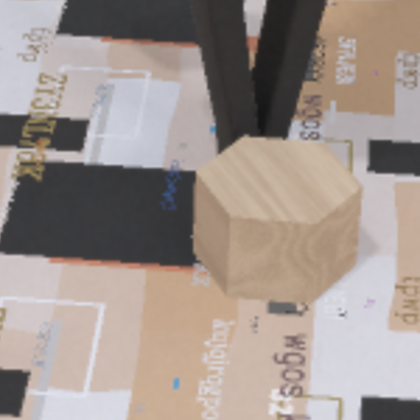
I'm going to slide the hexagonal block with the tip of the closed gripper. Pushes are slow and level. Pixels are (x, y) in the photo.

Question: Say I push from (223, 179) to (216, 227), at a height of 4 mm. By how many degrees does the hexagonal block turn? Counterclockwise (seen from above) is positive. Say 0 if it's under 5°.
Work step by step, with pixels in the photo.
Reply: In the photo, it goes mostly down.
The center of mass is at (276, 219). Projected to the push's height, it's at (274, 248).
The push's line passes left of the center of mass.
Pushing down, left of the center of mass, turns it counterclockwise.
Answer: 24
